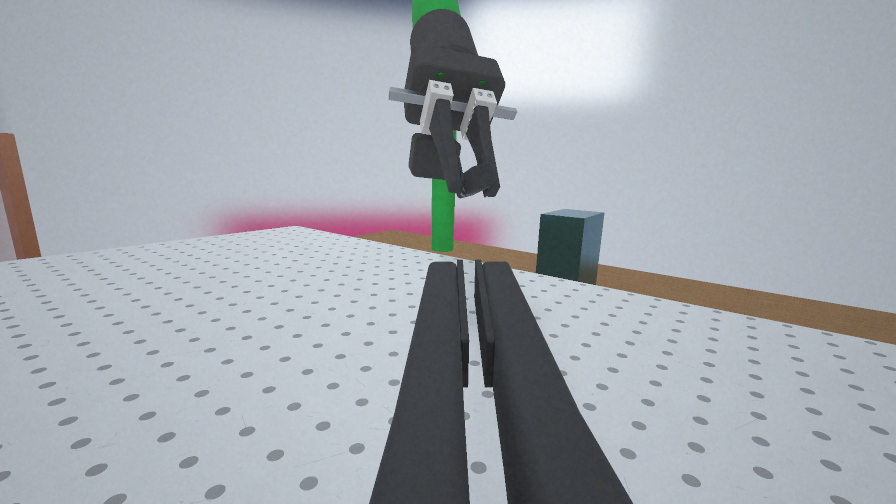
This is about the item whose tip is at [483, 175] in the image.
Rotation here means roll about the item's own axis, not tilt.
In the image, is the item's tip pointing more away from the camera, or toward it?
Toward
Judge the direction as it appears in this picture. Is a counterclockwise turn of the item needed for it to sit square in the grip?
No
